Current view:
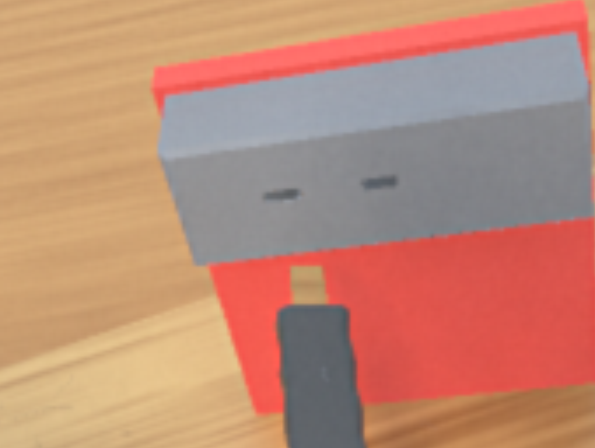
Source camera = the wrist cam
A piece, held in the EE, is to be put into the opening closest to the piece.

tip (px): (306, 268)
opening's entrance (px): (282, 196)
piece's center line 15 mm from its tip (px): (315, 355)
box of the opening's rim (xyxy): [264, 189, 301, 202]
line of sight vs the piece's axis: 44.0°
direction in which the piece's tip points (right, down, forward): [0.00, -0.69, 0.72]
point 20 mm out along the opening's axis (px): (279, 303)
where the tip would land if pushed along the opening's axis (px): (307, 211)
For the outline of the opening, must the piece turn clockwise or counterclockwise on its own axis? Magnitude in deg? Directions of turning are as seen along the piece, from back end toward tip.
Can't tell exactly from this view: probably between 15.0° clockwise and 18.0° counterclockwise. A closer look or another angle would help.
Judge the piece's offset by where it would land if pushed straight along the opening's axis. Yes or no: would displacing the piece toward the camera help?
Yes
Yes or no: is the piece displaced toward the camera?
No
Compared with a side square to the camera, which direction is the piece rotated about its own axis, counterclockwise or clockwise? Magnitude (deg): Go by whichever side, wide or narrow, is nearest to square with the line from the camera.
Unclear from this view: probably between 28.0° clockwise and 6.0° counterclockwise. I'd look again from closer, or from another side.
